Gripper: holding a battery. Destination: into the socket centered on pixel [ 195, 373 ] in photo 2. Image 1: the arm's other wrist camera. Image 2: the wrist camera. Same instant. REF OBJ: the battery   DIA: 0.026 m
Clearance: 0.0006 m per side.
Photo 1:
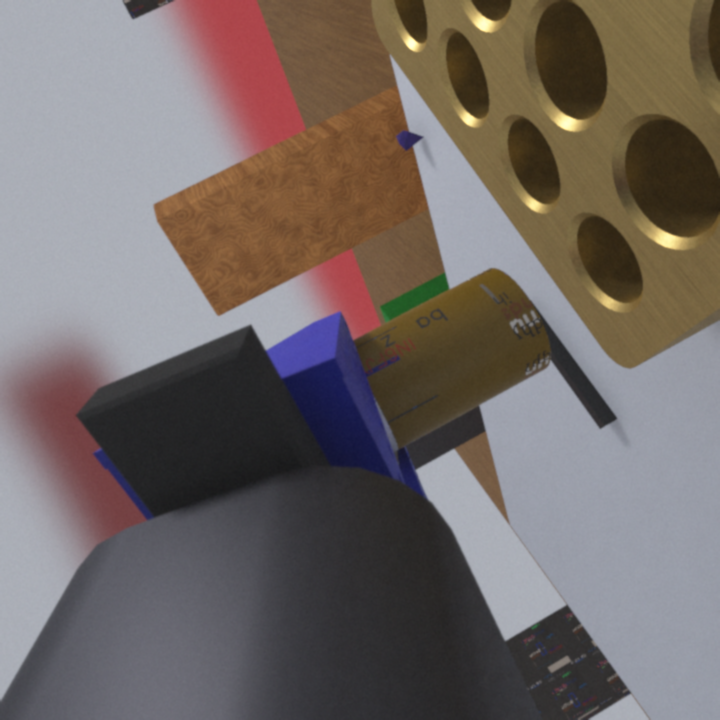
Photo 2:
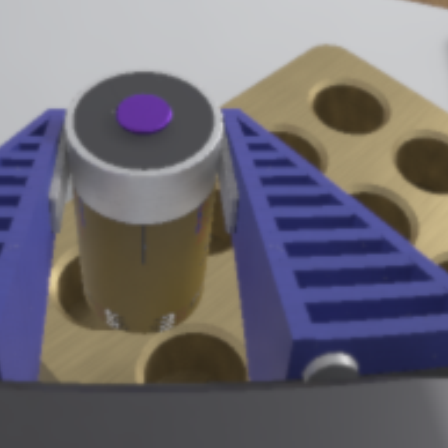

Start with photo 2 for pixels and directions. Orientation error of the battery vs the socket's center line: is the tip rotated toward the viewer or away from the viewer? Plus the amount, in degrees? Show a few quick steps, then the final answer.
Tip at (143,283)
50 mm back along its center line: (143,117)
If it were straight, that would be at (143,117)
The difference has a component of 0.0 px toward the viewer
At about 4.19 px/mm, that's 0.0 / 4.19 = 0.0 mm
Its rear end leans asin(0.0 / 50) = 0° that way
Final answer: 0 degrees
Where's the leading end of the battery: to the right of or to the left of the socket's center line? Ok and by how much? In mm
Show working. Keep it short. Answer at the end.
Tip at (143,283), socket at (195,373)
Gap along the axis ≈ 40.0 mm
Pushed straight in, it lands at (143,364)
Its miss has a component of 52.8 px to the left
Scale that way ≈ 3.85 px/mm
Offset = 52.8 / 3.85 = 13.7 mm
Final answer: 13.7 mm left
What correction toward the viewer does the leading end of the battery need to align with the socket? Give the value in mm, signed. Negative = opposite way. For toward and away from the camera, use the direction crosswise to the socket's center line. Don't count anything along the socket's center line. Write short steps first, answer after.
Photo 2: tip at (143,283), socket at (195,373)
Photo 1: tip at (516,318), socket at (661,184)
Let g be the gap along the axis, d the offset away from photo 2's camera, and s the offset to the right in photo 2
s ≈ -13.7 mm
In photo 2 it looks 18.0 mm out along the axis: 0.44 g + 0.9 d + 0.07 s = 18.0
In photo 1 it looks 36.7 mm out along the axis: 0.8 g + 0.53 d - 0.27 s = 36.7
Solving: g = 40.4 mm, d = 1.3 mm
Final answer: +1.3
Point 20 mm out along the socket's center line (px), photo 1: (584,225)
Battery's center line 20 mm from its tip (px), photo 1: (440,359)
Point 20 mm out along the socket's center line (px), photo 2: (200,337)
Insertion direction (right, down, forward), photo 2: [0.00, 0.74, 0.67]
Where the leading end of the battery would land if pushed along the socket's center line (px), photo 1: (664,239)
